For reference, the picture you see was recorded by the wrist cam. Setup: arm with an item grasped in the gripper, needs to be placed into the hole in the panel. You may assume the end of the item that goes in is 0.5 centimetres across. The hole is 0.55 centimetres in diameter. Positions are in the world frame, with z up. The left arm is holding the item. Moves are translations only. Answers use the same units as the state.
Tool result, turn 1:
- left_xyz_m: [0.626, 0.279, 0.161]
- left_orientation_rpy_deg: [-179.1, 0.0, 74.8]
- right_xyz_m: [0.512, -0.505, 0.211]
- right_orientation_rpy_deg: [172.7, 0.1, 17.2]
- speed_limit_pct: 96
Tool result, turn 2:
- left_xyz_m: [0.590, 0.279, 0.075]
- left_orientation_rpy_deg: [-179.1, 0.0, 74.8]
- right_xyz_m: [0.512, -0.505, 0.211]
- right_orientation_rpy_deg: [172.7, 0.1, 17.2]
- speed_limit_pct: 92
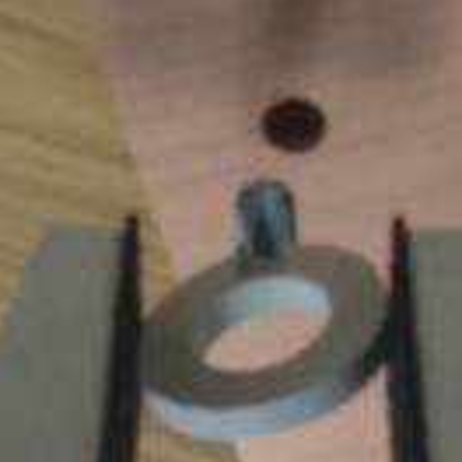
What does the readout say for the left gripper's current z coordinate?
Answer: 0.075 m
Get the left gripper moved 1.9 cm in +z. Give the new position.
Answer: [0.590, 0.279, 0.094]
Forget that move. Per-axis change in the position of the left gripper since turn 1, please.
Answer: [-0.036, 0.000, -0.086]
